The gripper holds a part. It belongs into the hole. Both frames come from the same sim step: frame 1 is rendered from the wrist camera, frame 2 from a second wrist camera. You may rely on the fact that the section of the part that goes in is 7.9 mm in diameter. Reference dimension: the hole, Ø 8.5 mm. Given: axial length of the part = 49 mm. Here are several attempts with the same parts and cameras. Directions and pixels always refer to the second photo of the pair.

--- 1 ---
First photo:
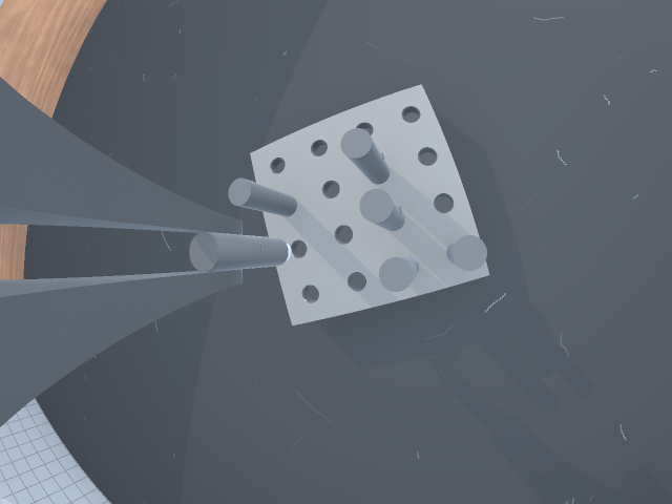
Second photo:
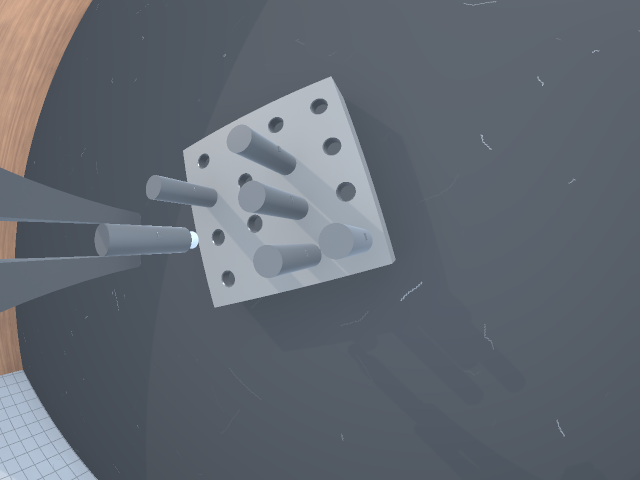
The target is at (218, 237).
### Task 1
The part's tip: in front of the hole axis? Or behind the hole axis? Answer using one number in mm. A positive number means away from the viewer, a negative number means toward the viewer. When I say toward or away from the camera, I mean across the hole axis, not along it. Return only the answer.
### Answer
-6
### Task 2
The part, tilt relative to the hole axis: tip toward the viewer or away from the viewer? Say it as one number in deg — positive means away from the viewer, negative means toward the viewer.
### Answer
0
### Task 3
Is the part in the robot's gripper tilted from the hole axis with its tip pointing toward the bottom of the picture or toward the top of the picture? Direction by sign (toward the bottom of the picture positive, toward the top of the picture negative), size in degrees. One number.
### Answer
0

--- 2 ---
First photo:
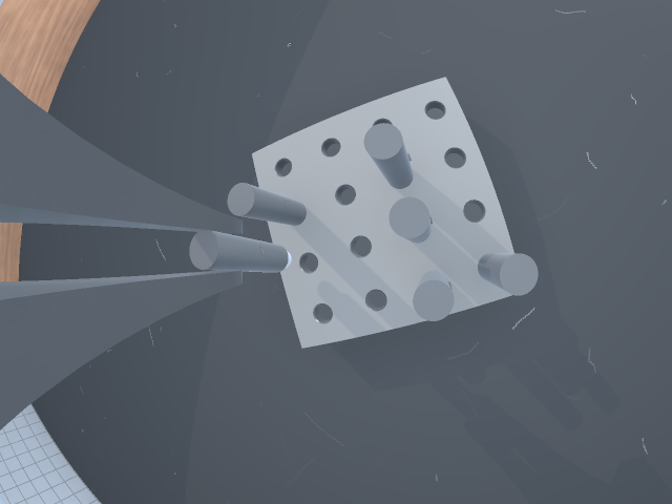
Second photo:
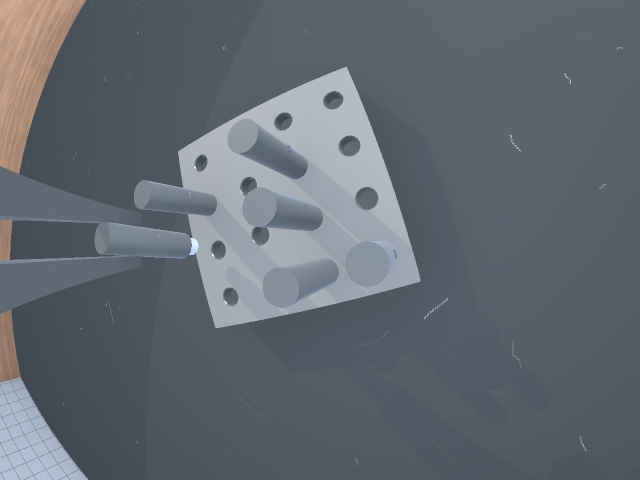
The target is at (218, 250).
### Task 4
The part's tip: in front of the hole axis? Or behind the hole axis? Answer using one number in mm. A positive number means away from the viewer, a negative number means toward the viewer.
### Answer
6
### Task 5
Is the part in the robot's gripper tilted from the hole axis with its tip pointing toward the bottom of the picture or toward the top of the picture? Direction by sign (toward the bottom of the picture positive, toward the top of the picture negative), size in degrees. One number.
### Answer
4

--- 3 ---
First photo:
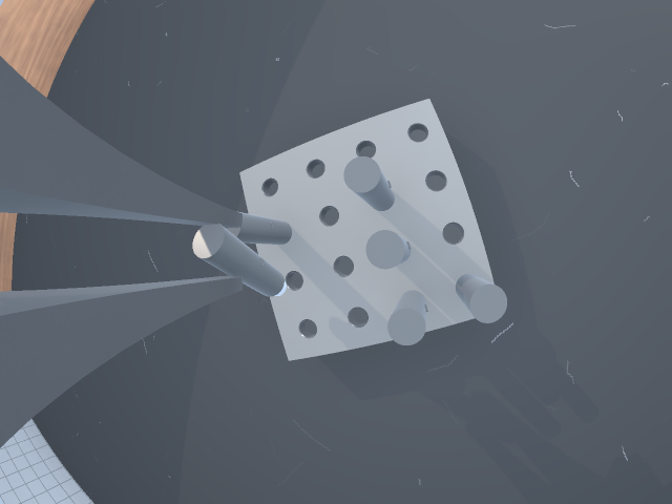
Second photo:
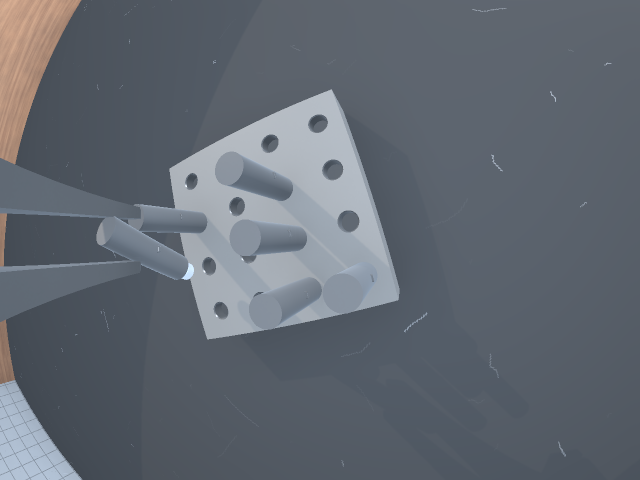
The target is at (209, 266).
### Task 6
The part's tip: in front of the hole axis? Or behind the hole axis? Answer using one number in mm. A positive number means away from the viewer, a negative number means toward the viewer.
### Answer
0
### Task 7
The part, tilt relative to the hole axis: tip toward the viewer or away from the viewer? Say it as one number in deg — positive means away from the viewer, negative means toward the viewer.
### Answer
4
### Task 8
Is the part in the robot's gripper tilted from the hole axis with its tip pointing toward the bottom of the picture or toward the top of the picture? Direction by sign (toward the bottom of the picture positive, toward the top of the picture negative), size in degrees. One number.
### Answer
21

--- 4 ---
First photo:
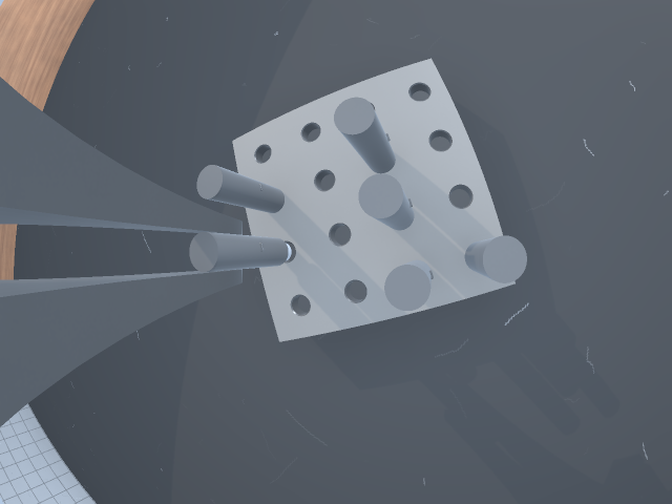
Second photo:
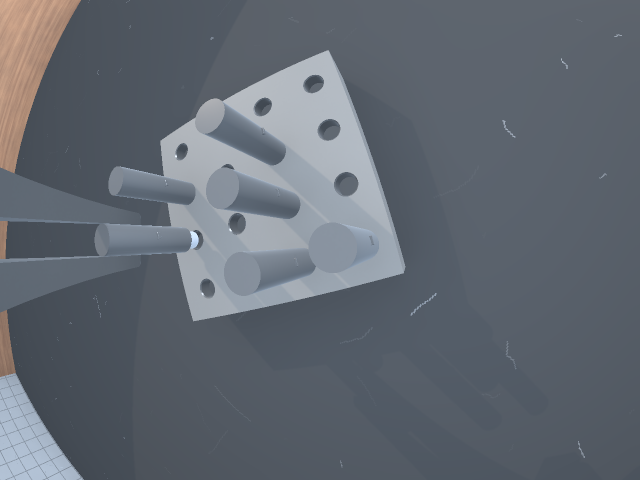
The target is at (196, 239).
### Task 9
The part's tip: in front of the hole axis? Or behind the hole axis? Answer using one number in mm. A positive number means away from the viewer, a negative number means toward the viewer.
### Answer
0
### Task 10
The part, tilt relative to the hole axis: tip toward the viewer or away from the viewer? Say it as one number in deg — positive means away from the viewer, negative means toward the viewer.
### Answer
0
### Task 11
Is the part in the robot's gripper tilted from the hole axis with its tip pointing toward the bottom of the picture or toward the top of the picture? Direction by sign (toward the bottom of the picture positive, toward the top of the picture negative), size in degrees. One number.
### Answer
0

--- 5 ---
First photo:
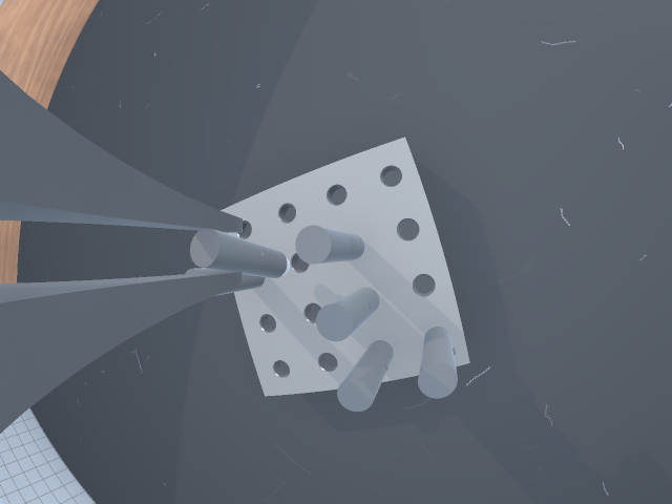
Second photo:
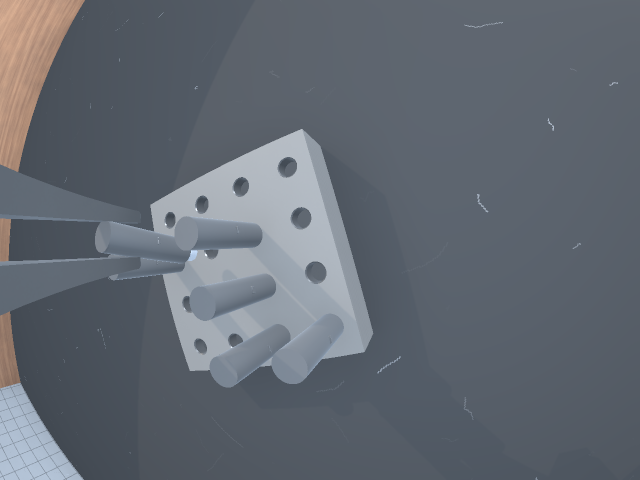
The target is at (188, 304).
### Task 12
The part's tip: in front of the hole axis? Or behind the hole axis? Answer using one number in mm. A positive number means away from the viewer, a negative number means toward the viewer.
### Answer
-19
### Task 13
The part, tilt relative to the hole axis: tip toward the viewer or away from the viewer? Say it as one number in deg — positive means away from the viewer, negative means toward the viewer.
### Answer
3
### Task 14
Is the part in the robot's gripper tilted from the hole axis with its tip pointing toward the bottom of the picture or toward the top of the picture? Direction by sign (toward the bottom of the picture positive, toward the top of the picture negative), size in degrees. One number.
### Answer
8
